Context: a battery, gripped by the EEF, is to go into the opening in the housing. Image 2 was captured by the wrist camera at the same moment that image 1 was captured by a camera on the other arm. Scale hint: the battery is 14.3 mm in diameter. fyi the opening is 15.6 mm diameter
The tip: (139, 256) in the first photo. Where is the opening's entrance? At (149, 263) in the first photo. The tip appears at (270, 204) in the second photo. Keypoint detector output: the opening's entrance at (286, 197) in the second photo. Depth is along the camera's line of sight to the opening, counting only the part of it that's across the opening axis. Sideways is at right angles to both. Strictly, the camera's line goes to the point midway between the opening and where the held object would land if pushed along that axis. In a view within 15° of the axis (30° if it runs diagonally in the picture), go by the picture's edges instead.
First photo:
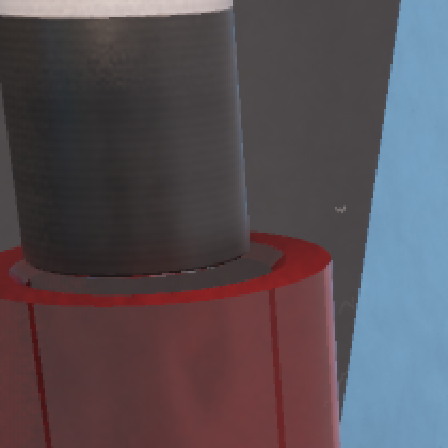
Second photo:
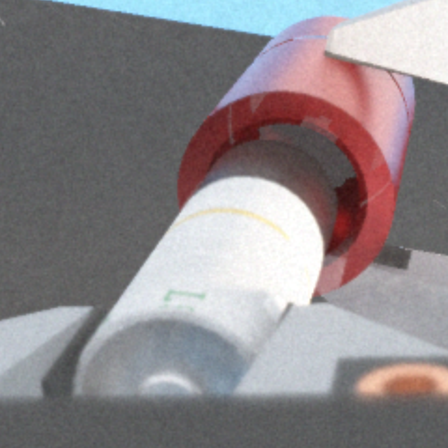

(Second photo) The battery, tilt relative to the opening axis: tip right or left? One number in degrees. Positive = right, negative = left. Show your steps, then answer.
Tip at (270, 204)
30 mm back along its center line: (220, 303)
If it were straight, that would be at (220, 303)
The difference has a component of 0.0 px left
At about 11.81 px/mm, that's 0.0 / 11.81 = 0.0 mm
Its tail end leans asin(0.0 / 30) = 0° that way
=> 0
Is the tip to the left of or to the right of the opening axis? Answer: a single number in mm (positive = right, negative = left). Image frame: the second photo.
-1.2
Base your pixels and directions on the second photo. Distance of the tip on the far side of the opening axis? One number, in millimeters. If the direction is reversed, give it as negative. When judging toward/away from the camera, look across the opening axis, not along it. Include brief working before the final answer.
The second photo: tip at (270, 204), opening at (286, 197)
The first photo: tip at (139, 256), opening at (149, 263)
Let g be the gap along the axis, d the offset away from the second photo's camera, and s the offset to the right in the second photo
s ≈ -1.2 mm
In the second photo it looks 1.3 mm out along the axis: 0.31 g + 0.95 d + 0.01 s = 1.3
In the first photo it looks 0.5 mm out along the axis: 0.98 g + 0.1 d - 0.18 s = 0.5
Solving: g = 0.2 mm, d = 1.3 mm
=> 1.3
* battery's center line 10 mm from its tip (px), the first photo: (122, 96)
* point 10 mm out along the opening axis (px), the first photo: (133, 101)
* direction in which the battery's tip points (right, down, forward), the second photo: [-0.02, -0.36, 0.93]
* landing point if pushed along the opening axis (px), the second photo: (270, 203)
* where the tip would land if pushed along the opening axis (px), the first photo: (139, 258)
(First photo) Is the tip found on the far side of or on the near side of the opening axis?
far side
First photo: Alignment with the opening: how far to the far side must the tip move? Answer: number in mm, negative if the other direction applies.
-1.7
